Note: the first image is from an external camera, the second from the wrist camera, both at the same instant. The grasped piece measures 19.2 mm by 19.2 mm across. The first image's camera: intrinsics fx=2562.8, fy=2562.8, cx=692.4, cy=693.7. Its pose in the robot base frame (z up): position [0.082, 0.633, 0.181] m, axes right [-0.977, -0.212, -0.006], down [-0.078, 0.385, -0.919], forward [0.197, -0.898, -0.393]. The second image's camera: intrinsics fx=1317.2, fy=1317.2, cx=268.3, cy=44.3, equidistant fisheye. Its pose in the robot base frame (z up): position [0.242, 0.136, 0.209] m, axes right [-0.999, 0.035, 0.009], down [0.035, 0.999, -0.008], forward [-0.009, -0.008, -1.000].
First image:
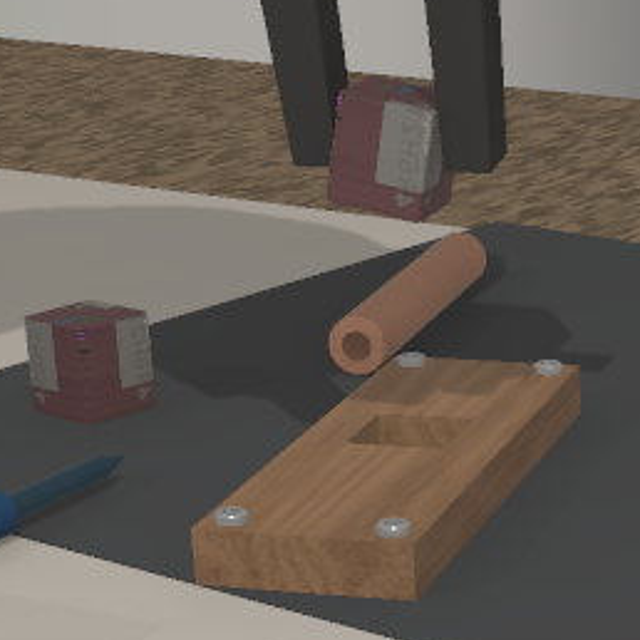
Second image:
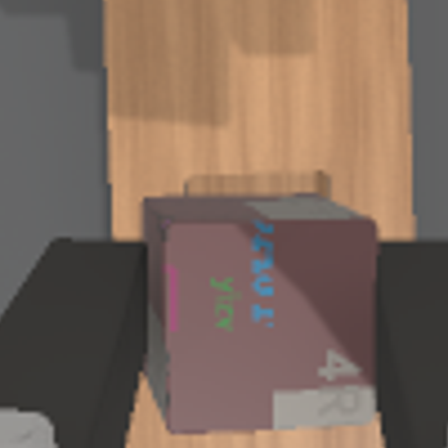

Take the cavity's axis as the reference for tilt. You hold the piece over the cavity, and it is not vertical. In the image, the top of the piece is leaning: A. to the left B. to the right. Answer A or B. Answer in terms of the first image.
B

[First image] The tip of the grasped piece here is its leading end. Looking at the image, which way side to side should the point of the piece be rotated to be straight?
Right

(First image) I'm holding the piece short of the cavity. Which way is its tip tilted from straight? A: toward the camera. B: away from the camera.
B

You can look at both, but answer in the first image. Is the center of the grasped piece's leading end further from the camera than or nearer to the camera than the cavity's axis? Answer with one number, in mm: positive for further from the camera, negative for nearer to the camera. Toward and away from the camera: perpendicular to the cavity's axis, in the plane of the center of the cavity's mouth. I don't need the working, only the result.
3.3

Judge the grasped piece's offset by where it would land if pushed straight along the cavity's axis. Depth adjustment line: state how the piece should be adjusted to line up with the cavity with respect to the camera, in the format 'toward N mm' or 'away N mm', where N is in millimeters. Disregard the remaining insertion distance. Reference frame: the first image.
toward 3.3 mm

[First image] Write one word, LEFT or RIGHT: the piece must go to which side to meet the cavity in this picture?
RIGHT

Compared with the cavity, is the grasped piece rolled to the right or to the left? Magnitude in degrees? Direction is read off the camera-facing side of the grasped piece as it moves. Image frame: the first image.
Left, 2.0°
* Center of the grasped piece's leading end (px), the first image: (389, 201)
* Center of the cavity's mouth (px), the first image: (410, 430)
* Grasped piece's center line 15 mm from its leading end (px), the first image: (398, 126)
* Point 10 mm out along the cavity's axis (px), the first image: (407, 382)
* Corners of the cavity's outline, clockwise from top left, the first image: (345, 442), (378, 413), (473, 419), (443, 449)
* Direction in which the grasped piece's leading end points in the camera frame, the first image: [-0.17, 0.89, 0.43]
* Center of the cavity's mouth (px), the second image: (260, 246)
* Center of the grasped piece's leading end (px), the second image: (233, 285)
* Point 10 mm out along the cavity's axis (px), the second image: (260, 257)
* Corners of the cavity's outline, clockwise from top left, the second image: (183, 175), (331, 170), (335, 315), (189, 320)
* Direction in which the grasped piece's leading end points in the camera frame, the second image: [-0.19, 0.00, 0.98]
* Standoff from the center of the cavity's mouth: 45.5 mm
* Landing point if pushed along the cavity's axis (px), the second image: (239, 228)
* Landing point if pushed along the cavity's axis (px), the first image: (400, 426)
